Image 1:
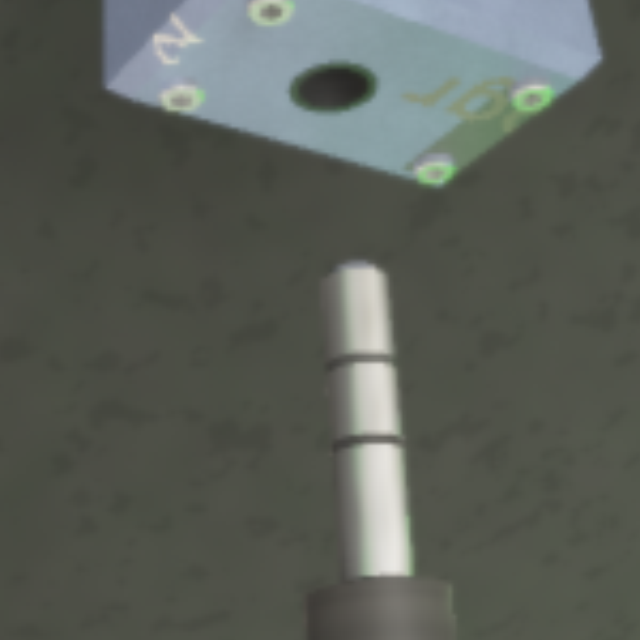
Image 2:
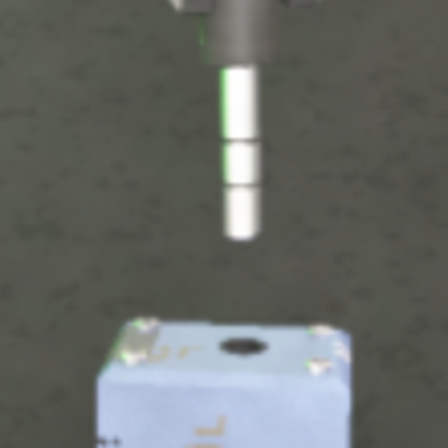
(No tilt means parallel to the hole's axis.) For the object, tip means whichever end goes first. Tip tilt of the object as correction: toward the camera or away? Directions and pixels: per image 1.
As correction, the tip should be tilted 4° away from the camera.
